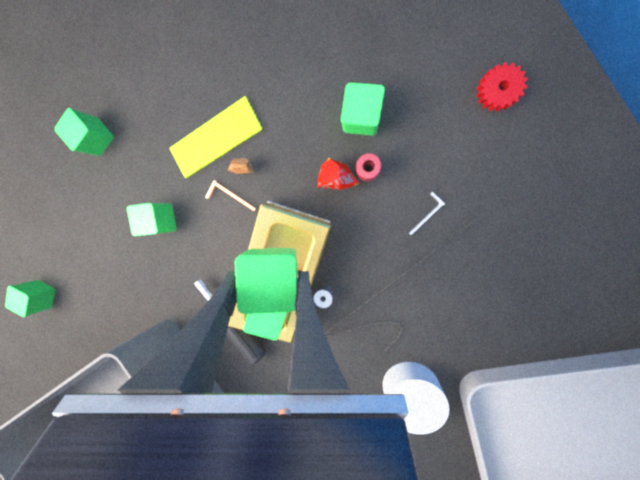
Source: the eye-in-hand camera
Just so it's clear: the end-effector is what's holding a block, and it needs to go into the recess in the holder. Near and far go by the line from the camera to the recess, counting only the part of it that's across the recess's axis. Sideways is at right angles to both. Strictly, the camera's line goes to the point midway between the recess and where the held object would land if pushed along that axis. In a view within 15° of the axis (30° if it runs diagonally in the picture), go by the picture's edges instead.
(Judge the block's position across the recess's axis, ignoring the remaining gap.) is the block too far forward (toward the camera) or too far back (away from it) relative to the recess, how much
too far back, 2 mm
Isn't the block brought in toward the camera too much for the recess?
No
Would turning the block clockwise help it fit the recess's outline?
Yes.
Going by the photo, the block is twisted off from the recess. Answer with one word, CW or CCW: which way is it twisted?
CCW
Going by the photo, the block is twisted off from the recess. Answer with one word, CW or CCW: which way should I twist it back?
CW
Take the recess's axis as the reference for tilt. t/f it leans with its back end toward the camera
true
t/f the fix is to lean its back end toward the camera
false
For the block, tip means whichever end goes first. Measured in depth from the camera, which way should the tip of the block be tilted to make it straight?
Toward the camera
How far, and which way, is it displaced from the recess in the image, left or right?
3 mm left
